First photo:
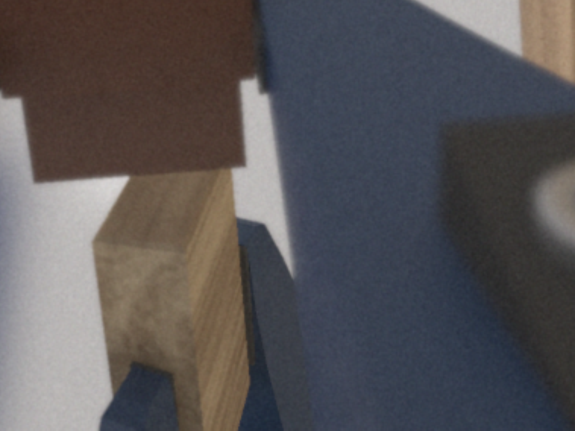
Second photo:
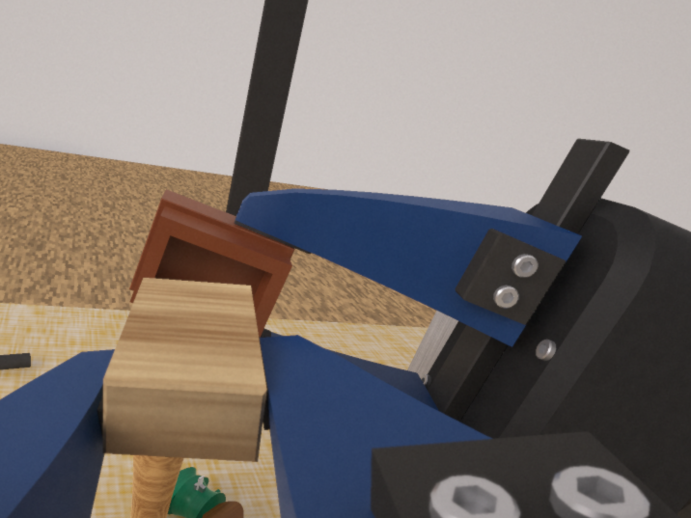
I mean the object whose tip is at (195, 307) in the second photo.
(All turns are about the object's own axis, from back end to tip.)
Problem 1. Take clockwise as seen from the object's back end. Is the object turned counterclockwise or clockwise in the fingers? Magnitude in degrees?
9 deg clockwise
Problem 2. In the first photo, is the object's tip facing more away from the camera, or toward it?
toward
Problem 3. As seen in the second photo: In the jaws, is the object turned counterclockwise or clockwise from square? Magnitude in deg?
9 deg clockwise
